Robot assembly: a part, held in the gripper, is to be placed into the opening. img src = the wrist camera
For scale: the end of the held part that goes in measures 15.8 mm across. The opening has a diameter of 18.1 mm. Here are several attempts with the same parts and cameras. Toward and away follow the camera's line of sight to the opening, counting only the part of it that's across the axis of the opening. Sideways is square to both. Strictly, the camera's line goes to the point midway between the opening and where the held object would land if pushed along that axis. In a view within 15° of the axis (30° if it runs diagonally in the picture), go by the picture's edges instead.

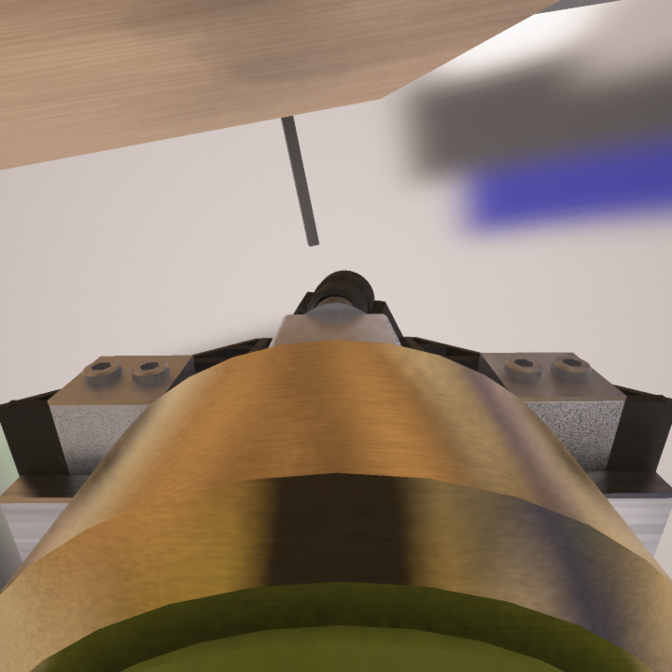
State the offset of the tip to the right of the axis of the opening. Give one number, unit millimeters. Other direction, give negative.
+1.6

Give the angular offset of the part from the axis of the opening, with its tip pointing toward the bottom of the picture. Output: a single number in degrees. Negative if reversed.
0

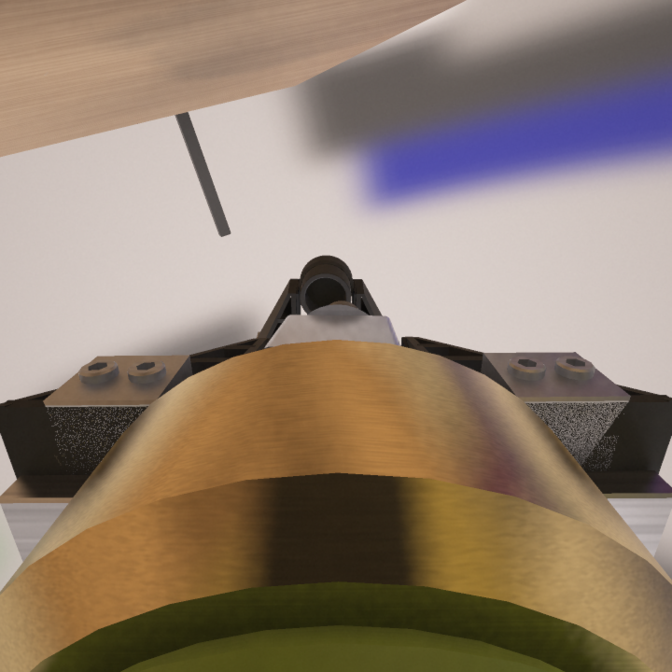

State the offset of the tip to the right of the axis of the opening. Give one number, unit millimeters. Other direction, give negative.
+6.7

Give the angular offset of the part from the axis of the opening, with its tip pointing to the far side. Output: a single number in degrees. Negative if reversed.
+5

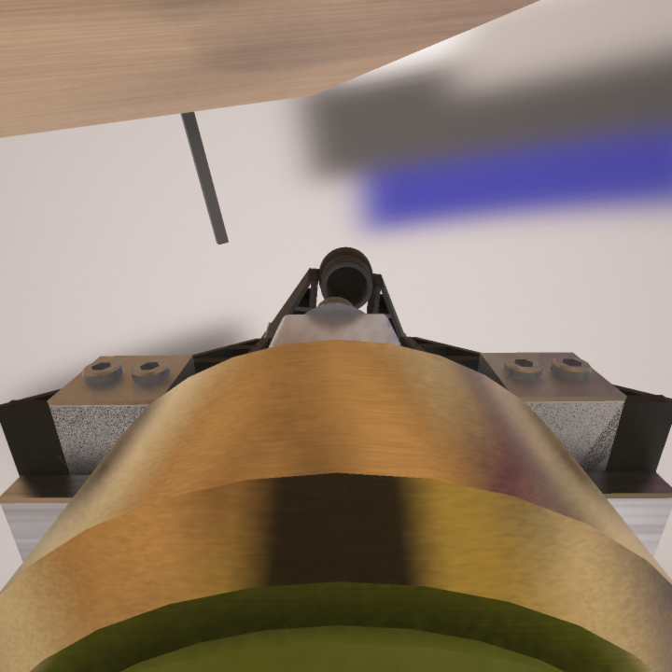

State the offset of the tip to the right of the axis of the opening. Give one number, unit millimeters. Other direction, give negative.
-5.1

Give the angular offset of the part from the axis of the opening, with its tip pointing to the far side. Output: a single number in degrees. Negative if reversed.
0

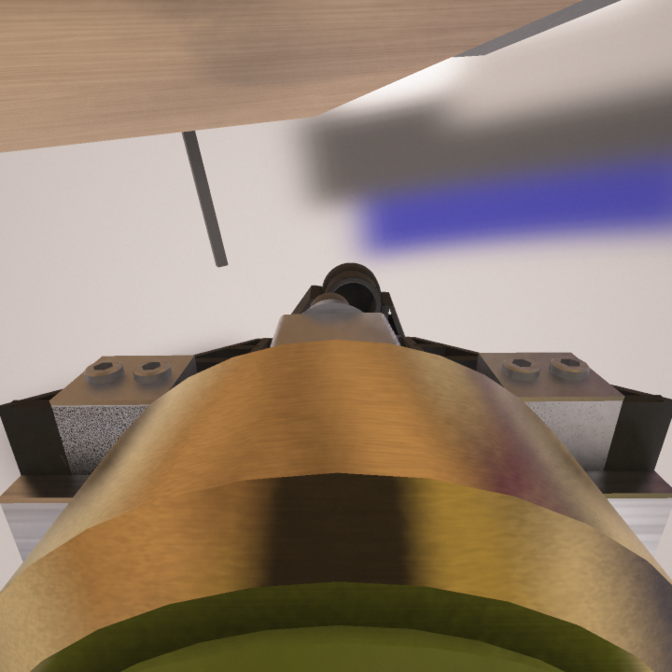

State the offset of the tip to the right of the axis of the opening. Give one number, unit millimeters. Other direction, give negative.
-8.9

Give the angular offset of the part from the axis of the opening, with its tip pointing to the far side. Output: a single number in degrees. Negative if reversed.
-6

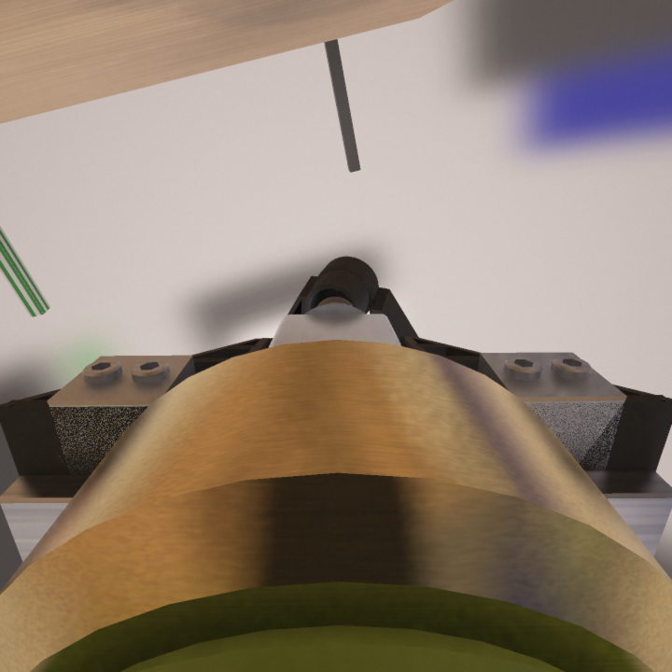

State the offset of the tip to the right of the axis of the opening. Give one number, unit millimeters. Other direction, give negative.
+2.2

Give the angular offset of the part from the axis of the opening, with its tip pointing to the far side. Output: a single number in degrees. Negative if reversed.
+18

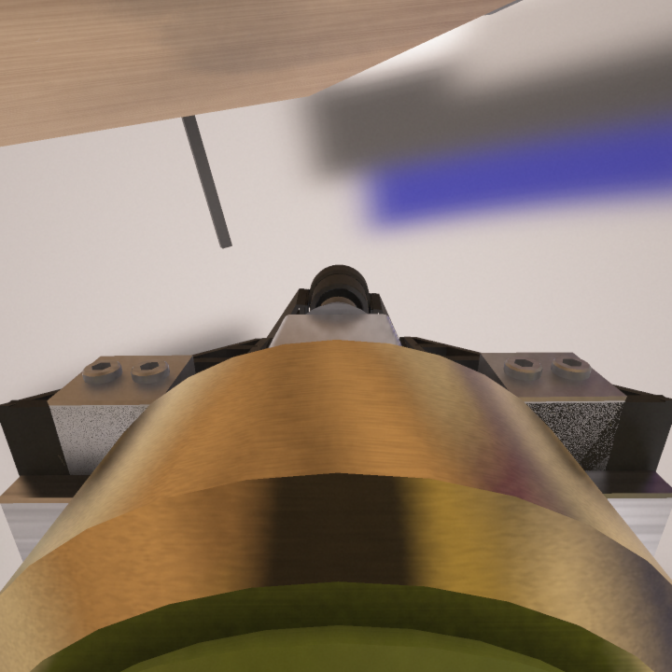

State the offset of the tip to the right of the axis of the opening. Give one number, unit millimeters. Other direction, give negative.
-0.4

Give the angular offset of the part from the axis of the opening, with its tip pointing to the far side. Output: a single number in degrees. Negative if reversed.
0

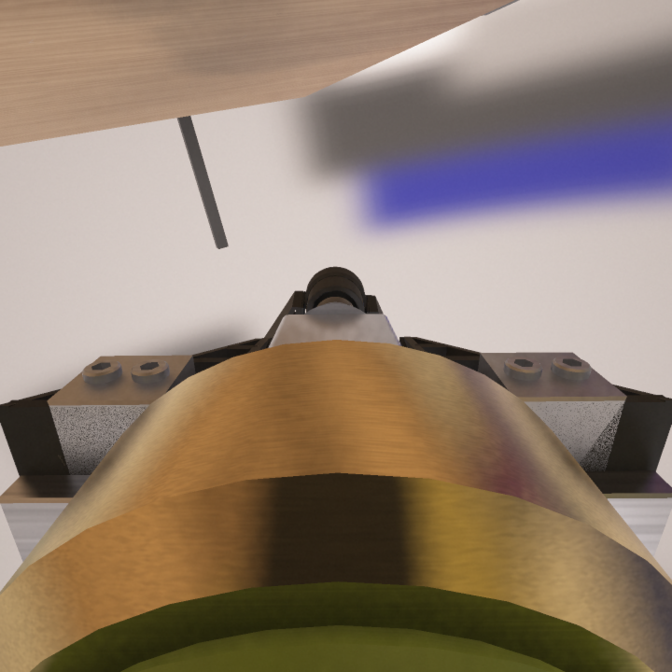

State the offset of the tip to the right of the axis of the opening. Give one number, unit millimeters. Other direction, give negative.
0.0

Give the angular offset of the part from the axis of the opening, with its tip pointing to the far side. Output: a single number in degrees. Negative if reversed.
0

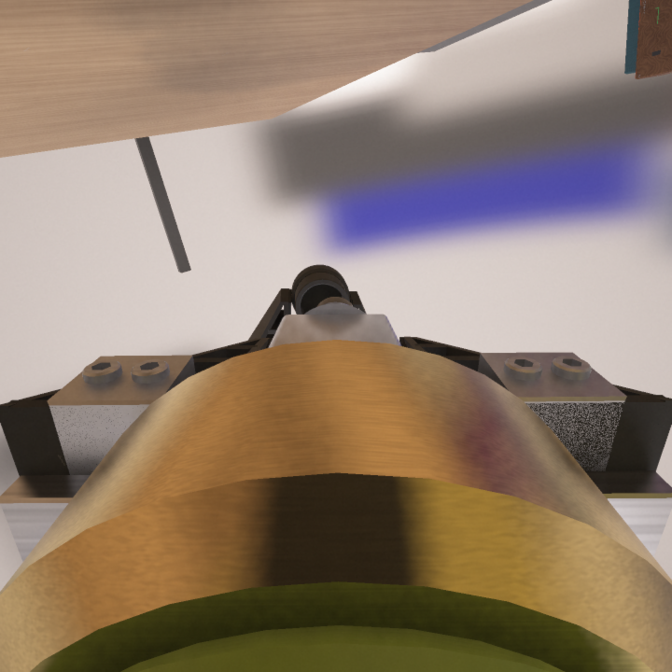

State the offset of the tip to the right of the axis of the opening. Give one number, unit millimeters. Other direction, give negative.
+3.8

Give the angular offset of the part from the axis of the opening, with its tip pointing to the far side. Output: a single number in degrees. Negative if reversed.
-2
